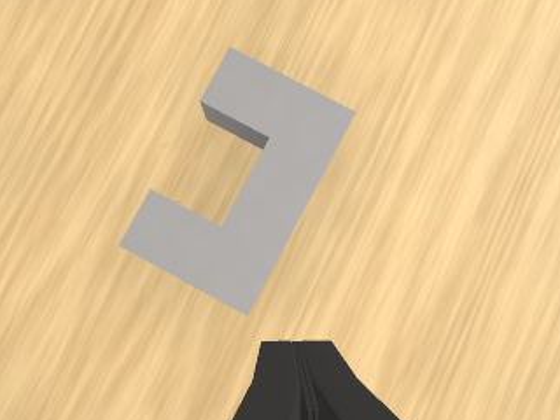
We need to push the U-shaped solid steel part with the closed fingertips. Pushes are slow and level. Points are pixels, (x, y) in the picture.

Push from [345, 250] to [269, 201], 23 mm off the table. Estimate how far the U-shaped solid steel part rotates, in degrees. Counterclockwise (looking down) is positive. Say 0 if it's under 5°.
0
